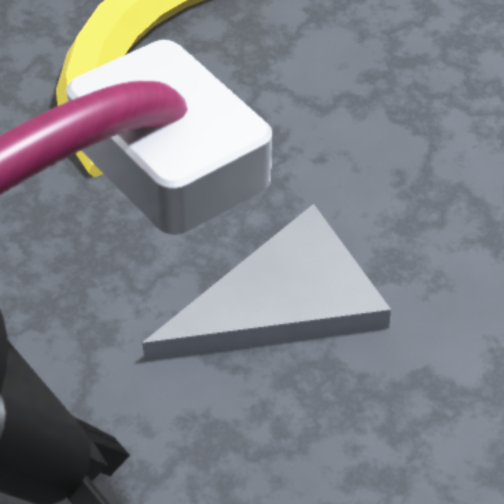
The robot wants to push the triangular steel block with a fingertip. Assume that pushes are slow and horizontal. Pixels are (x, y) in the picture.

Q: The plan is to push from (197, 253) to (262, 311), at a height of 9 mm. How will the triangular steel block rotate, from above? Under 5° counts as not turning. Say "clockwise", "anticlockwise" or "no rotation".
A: anticlockwise
